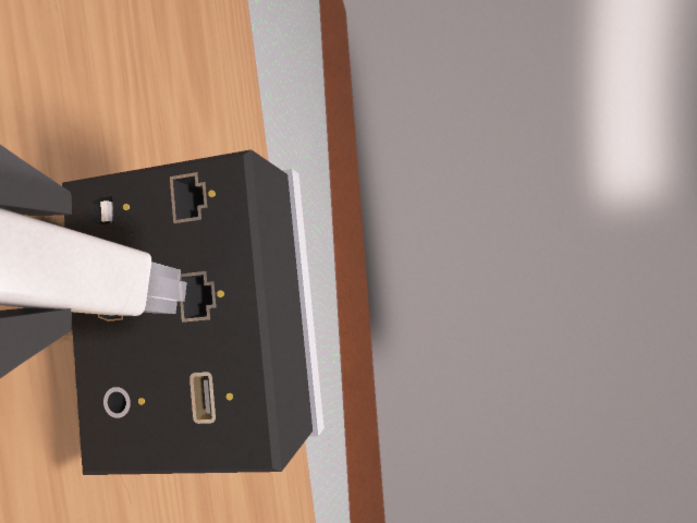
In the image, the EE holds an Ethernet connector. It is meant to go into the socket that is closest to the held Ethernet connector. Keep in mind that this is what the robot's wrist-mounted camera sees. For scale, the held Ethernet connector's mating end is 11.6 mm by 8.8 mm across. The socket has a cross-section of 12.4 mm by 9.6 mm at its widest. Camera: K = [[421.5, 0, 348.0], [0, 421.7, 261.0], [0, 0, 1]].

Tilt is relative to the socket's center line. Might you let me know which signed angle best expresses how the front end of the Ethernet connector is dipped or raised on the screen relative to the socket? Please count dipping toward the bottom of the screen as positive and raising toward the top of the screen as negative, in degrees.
+9°
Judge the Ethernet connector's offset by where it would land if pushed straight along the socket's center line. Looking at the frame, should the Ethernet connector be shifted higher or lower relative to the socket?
Lower
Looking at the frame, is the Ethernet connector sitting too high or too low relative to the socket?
Too high
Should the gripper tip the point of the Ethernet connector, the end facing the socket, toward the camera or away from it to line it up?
Away from it
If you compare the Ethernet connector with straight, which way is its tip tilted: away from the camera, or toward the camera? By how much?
Toward the camera, 2 degrees
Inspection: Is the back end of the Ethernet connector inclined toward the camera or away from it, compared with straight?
The back end is inclined 2° away from the camera.
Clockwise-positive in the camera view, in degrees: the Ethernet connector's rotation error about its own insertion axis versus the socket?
7°
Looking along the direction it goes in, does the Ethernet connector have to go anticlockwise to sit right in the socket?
Yes
